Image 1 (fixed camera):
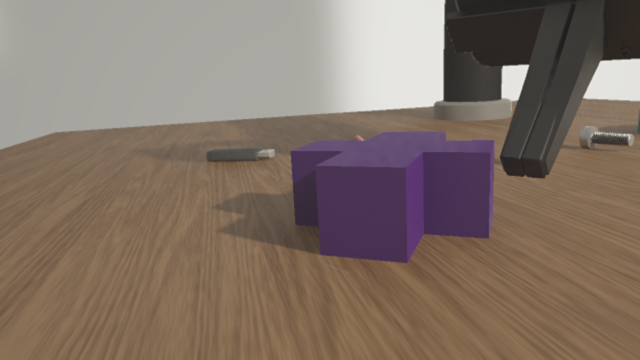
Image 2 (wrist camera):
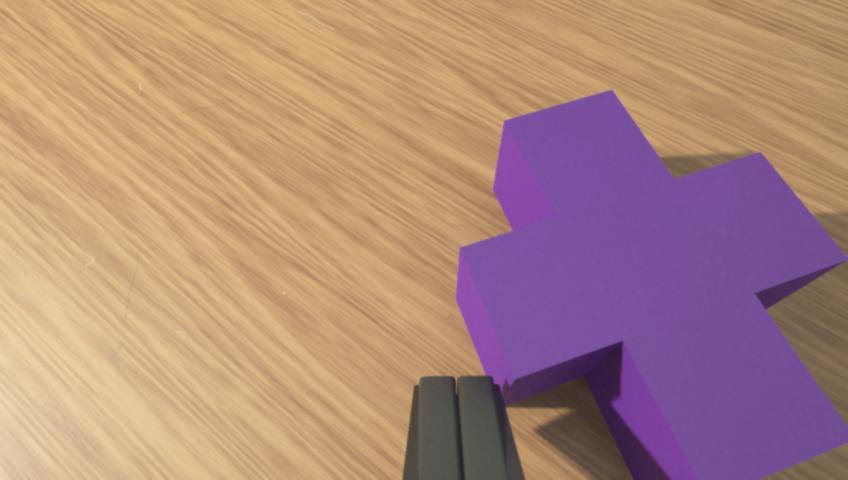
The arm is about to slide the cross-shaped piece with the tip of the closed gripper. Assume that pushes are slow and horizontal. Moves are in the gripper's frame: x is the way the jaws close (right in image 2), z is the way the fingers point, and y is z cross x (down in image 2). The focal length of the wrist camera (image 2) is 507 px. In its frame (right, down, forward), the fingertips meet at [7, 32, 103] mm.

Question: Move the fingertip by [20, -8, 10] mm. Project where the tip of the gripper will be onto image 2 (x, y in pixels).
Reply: [545, 335]

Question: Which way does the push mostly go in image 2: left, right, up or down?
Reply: right

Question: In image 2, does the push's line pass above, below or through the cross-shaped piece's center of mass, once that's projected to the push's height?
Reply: Through it

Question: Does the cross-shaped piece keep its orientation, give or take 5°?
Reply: Yes.
